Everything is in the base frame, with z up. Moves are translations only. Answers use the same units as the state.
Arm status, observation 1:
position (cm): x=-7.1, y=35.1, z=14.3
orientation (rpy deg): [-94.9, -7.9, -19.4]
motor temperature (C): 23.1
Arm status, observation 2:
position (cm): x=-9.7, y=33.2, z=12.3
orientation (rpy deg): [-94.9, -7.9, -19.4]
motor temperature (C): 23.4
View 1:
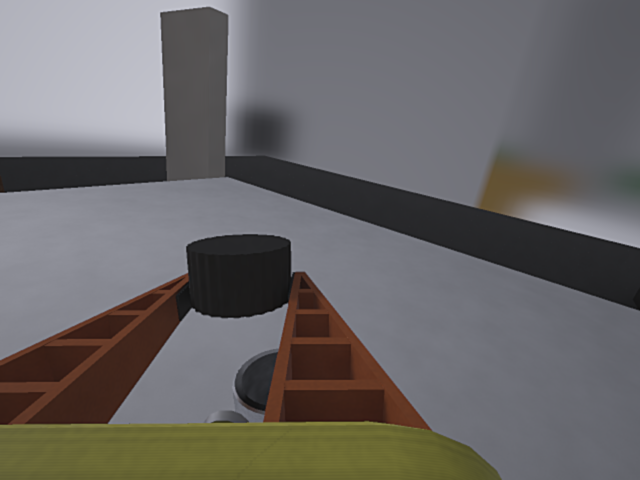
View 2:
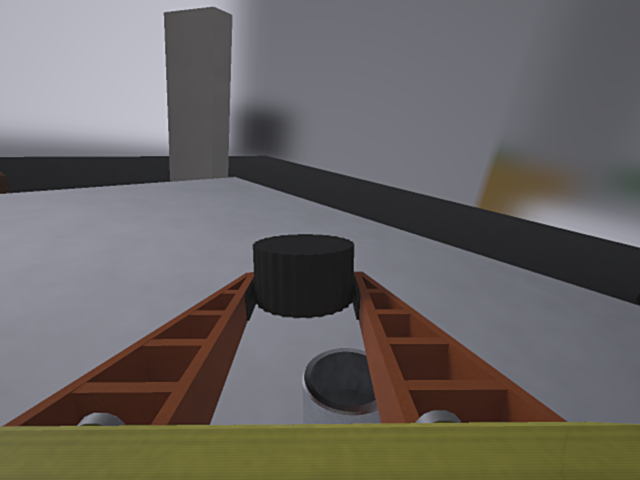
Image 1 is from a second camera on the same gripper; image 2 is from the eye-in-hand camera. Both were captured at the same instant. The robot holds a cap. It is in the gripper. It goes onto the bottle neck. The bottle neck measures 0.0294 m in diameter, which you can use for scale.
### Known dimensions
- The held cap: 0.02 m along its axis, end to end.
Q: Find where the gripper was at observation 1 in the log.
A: x=-7.1, y=35.1, z=14.3

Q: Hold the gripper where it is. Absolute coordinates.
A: x=-9.7, y=33.2, z=12.3
